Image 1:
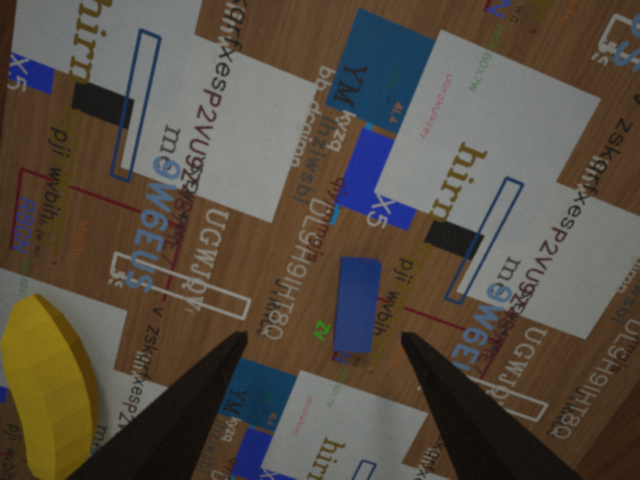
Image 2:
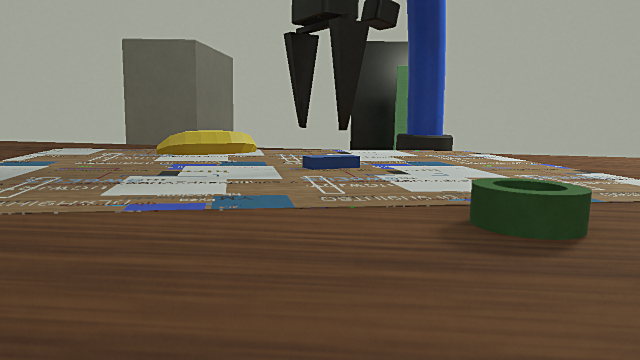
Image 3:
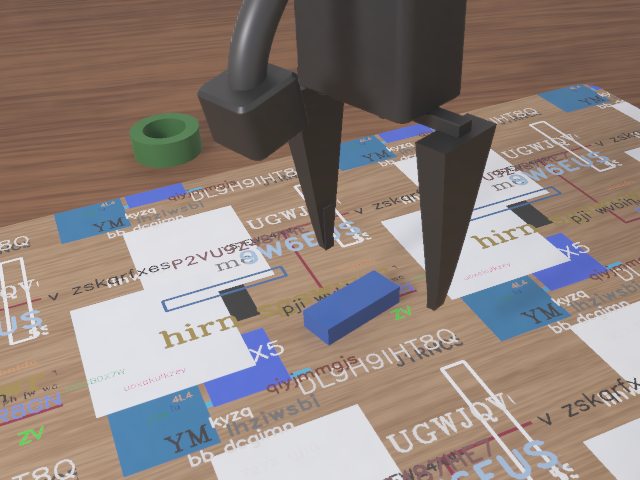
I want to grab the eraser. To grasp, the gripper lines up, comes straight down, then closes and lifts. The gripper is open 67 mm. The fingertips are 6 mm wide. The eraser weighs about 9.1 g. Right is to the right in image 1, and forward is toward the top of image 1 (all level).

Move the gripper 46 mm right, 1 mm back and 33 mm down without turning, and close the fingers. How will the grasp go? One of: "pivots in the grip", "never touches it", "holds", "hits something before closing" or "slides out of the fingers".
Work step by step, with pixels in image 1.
Open fingertips: [346, 304] and [465, 305]
Their height above the table: 2 mm
Way in: a finger hits the eraser at [346, 316].
Answer: hits something before closing

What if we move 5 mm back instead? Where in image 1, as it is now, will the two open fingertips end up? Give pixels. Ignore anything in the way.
[248, 346] and [400, 347]

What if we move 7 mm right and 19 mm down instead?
[272, 315] and [403, 315]

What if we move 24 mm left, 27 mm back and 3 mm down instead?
[202, 384] and [344, 385]

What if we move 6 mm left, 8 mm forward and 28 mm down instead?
[252, 293] and [375, 293]

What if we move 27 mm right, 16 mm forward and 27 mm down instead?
[311, 280] and [438, 280]

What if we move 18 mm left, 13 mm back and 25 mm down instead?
[229, 331] and [352, 331]
